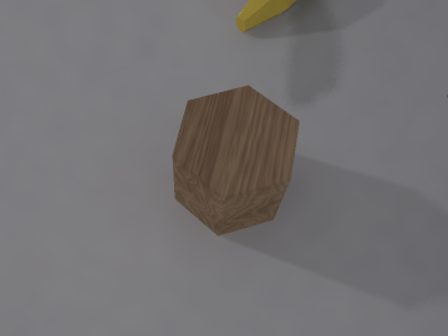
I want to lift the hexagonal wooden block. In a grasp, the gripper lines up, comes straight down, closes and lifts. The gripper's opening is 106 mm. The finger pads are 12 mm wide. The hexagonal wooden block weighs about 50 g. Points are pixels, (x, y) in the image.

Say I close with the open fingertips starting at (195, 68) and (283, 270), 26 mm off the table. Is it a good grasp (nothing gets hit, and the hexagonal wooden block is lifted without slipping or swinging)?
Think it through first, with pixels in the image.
Way in: clear.
The fingers overlap it by 17 mm from their tips.
Width at the pads: 47 mm
Once gripped, the pads press on it head-on.
Weight: about 50 g
Center of mass: (232, 162), 1 mm horizontally from the middle of where it's gripped
The pads can hold that.
Answer: Yes
